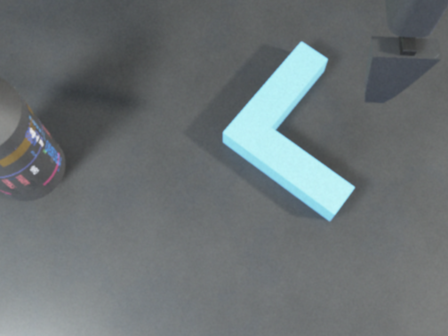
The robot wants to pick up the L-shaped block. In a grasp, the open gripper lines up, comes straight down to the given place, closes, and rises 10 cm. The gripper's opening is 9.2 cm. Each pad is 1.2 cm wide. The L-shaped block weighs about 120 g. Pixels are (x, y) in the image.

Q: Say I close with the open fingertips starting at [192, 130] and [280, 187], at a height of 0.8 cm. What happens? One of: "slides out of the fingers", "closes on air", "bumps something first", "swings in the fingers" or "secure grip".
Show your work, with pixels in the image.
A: Way in: a finger hits the L-shaped block at [289, 181].
Answer: bumps something first
